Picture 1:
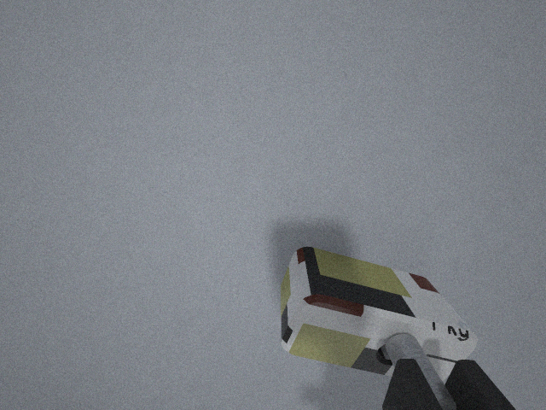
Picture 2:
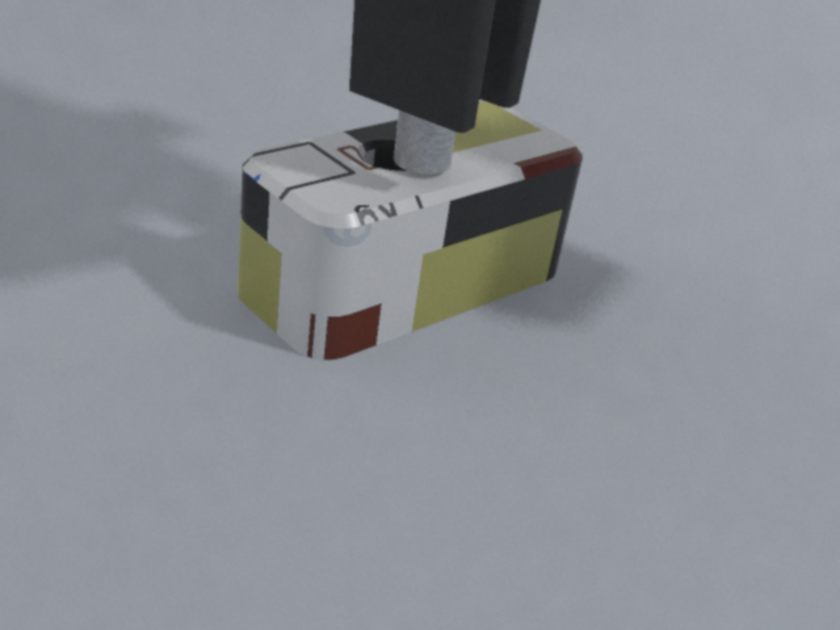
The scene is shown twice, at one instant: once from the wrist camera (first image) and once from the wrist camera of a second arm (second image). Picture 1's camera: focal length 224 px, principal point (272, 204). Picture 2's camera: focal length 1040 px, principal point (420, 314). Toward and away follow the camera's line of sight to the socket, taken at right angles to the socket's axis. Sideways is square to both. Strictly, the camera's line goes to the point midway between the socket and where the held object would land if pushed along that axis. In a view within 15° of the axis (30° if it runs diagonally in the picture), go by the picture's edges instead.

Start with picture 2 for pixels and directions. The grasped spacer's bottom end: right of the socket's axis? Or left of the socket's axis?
right
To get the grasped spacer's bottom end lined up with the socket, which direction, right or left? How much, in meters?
0.0057 m left
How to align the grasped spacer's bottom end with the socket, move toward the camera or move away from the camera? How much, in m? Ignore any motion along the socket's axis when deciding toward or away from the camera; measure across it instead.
0.0034 m away
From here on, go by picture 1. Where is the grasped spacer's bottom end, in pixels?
(401, 344)
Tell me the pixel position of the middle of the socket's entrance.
(394, 353)
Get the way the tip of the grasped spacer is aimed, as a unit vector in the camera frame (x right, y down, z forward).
[0.00, -0.41, 0.91]
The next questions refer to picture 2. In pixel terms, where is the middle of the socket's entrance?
(392, 154)
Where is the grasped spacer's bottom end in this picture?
(422, 160)
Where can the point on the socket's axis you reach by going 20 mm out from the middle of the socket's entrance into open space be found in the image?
(404, 50)
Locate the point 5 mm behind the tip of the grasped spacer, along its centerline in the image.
(425, 135)
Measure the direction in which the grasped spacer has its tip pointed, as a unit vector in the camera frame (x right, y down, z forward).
[-0.11, 0.82, 0.56]
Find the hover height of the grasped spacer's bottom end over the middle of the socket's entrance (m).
0.0013
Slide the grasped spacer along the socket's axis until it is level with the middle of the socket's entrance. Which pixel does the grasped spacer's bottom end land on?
(421, 167)
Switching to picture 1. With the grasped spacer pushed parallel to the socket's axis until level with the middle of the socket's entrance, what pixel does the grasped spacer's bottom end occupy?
(399, 340)
